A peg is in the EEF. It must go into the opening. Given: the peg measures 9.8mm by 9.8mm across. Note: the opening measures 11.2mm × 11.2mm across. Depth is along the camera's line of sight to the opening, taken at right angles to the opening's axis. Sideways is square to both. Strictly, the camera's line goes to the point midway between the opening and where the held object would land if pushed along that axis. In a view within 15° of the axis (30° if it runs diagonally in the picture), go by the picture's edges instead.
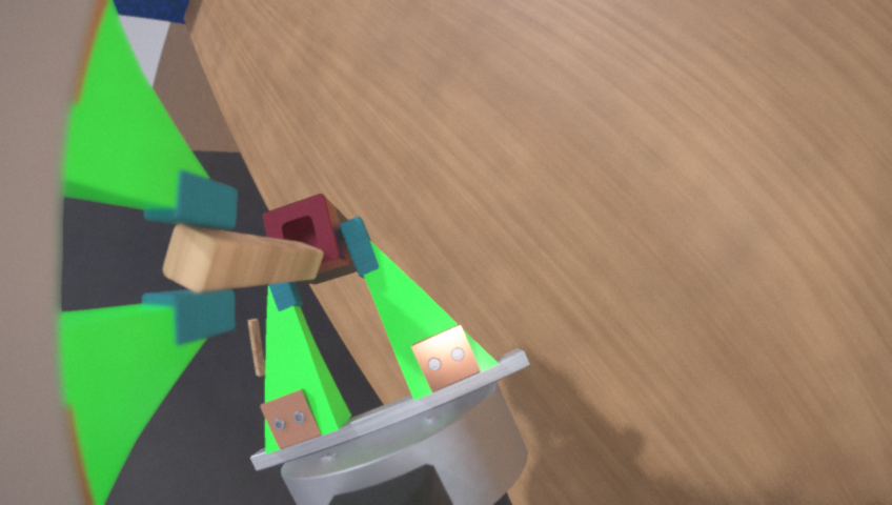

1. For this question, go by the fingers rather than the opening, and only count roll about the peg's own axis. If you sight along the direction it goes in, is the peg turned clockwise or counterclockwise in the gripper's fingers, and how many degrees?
Clockwise, 19 degrees
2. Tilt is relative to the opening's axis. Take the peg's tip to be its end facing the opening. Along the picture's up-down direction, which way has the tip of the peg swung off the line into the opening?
Upward
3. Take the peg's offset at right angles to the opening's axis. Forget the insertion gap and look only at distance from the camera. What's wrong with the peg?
Too close to the camera.
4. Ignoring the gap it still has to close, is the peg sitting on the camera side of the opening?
Yes
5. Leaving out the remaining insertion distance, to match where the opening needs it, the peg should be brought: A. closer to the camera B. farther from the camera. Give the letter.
B
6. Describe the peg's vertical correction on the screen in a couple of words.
Move it up
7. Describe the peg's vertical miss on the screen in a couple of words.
Too far down
